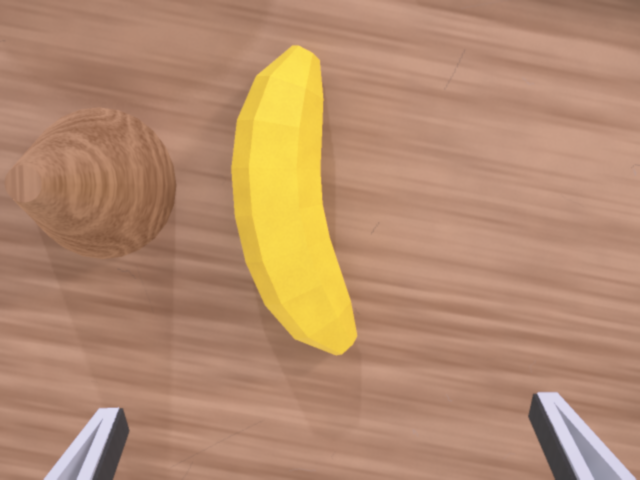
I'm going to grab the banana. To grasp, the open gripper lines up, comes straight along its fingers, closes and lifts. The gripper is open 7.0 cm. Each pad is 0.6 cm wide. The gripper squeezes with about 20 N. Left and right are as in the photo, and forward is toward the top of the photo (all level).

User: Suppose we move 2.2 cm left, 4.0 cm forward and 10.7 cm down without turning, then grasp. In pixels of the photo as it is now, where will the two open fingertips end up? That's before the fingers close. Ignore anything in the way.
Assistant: (165, 186) and (361, 179)

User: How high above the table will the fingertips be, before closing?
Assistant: 3.3 cm

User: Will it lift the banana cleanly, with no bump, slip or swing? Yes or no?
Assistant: No
